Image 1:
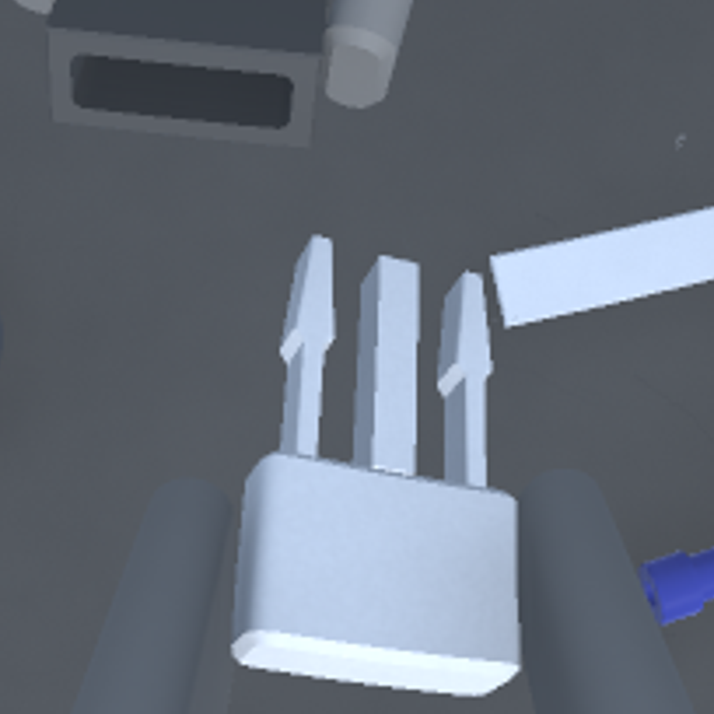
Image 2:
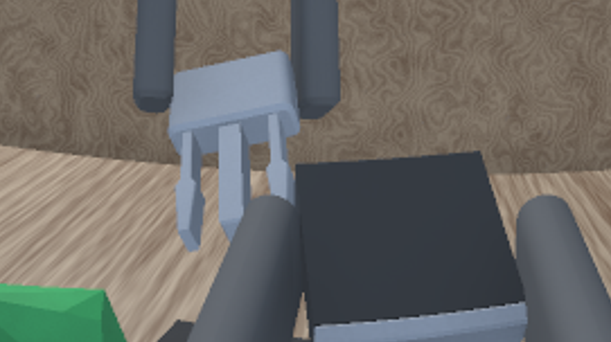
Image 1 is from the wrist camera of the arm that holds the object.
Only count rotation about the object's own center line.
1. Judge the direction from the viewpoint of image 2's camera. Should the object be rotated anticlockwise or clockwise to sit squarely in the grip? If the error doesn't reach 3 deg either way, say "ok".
Clockwise
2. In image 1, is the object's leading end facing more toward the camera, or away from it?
Away
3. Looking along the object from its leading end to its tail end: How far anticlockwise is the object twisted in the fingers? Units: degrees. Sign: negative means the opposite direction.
21
